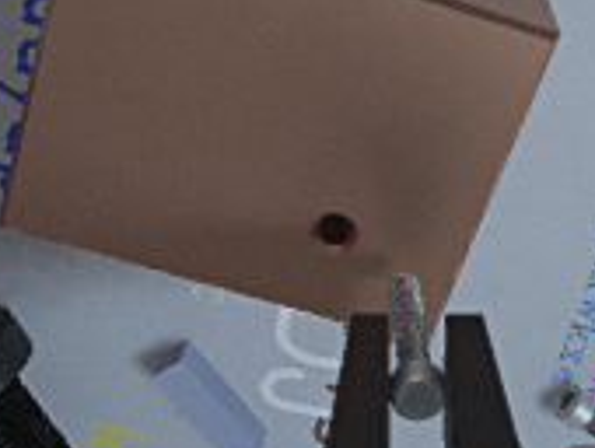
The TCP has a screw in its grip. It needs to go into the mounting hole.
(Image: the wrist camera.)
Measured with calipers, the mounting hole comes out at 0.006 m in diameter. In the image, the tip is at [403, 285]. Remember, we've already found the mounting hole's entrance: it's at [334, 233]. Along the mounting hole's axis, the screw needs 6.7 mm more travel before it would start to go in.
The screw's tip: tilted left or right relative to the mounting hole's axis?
left
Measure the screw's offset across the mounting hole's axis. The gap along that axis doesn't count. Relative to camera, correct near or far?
Near
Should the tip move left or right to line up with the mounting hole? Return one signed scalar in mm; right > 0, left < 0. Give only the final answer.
-11.6
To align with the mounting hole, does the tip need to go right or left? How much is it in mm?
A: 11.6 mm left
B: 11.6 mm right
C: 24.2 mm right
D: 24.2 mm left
A
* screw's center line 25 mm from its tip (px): [416, 381]
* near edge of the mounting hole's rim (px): [334, 217]
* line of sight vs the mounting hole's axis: 30.5°
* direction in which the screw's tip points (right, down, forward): [-0.07, -0.39, 0.92]
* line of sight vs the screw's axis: 32.5°
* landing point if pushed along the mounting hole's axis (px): [402, 263]
